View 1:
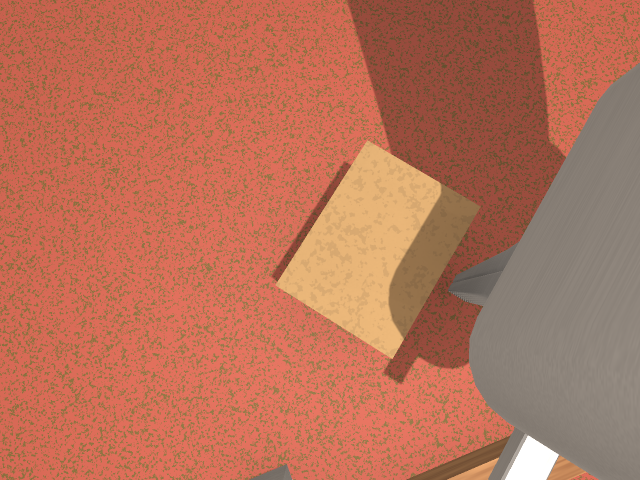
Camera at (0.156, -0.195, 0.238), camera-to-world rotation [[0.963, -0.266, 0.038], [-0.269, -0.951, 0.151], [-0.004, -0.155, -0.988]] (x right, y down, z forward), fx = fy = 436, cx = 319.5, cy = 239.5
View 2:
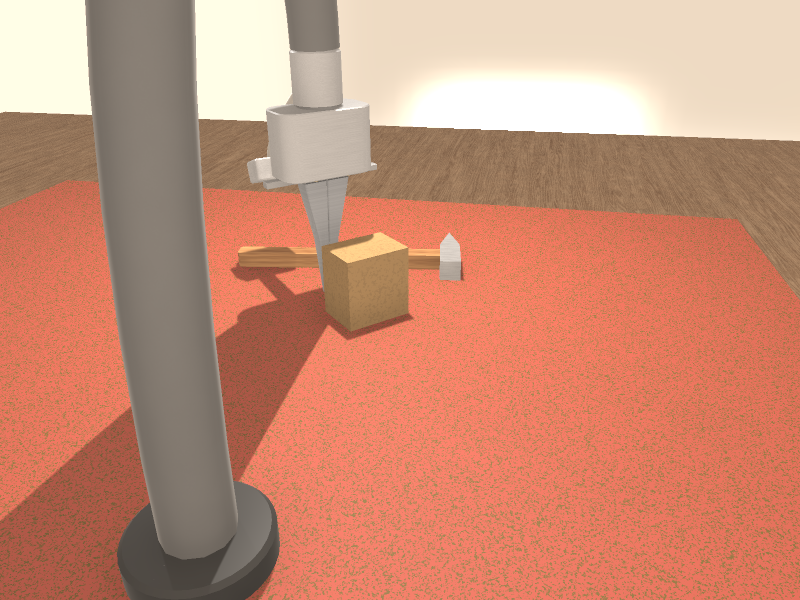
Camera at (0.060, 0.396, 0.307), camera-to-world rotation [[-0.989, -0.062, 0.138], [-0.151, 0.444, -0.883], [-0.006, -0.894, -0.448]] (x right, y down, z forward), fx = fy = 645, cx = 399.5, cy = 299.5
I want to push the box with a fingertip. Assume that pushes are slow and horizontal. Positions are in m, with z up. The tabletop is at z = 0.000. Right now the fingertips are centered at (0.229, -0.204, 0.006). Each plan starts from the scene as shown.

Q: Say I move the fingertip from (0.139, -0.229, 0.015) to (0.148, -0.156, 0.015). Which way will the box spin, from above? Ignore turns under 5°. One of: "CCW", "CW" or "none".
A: CW

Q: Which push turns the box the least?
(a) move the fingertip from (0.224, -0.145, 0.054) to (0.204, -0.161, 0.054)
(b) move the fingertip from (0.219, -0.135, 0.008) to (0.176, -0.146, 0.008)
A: (a)

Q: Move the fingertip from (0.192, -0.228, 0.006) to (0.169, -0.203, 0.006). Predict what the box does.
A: It slides, and turns clockwise by about 25° (seen from above).
